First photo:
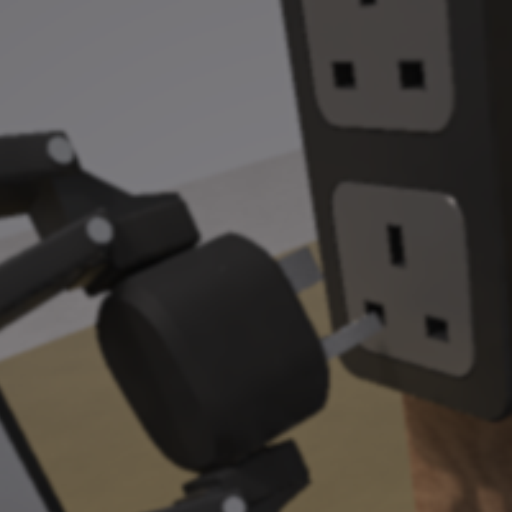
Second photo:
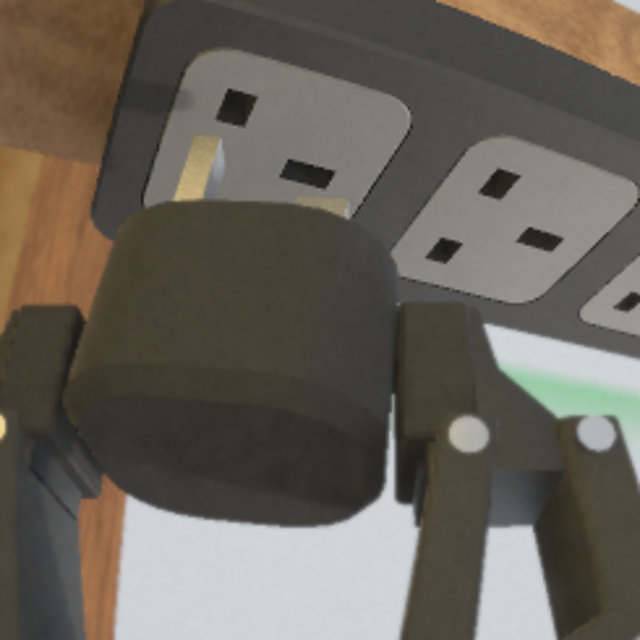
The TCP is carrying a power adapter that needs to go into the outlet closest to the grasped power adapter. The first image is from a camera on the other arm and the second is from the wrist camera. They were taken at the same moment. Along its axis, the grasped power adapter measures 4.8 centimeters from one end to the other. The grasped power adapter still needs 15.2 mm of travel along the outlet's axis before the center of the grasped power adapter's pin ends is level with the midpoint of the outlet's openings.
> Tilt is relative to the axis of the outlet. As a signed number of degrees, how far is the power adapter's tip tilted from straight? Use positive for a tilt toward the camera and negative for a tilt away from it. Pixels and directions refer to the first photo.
+1.9°

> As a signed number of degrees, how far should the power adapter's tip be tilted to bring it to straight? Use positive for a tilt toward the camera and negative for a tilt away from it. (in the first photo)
-1.9°

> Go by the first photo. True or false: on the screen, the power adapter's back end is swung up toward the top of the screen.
False

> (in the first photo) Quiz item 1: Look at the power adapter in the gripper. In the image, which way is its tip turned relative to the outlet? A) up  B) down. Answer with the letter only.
A

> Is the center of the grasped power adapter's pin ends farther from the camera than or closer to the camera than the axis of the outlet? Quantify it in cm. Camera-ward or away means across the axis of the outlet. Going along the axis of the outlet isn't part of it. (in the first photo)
0.68 cm farther

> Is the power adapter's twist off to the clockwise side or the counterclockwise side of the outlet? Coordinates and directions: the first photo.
counterclockwise

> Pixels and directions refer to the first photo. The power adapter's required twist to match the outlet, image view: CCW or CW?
CW
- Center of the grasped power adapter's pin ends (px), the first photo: (329, 295)
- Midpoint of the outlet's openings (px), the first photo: (400, 279)
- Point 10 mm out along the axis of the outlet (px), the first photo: (366, 291)
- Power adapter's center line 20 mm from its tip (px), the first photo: (259, 333)
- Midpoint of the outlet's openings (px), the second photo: (268, 164)
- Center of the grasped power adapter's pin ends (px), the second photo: (277, 201)
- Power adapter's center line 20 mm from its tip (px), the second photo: (257, 300)
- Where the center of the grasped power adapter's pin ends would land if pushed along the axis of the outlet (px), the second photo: (279, 137)
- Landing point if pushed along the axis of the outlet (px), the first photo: (380, 277)

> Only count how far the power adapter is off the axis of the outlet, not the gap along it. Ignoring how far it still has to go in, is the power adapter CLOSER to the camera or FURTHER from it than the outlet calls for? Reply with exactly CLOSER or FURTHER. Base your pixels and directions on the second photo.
CLOSER

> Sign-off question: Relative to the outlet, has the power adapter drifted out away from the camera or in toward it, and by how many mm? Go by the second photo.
In toward the camera, 6.9 mm

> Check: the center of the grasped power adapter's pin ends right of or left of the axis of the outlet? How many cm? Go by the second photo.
0.18 cm right

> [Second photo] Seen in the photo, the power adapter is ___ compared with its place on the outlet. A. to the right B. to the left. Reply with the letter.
A
